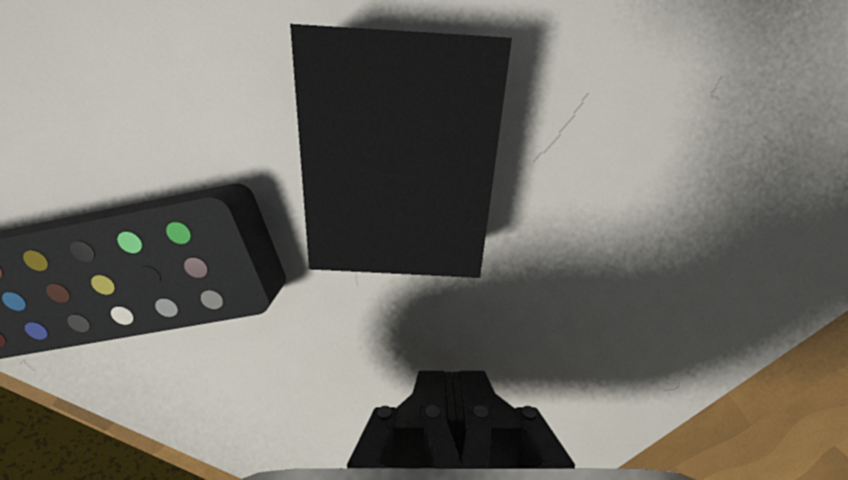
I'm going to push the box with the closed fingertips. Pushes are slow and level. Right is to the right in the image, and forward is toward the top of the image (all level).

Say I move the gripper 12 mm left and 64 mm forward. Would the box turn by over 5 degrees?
No.
